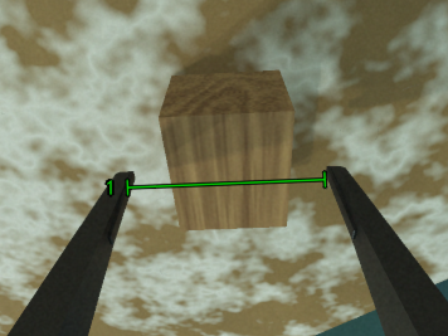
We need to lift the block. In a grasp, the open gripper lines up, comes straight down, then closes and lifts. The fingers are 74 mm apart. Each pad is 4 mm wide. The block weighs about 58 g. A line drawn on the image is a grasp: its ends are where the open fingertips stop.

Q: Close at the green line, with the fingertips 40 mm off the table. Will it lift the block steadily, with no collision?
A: No
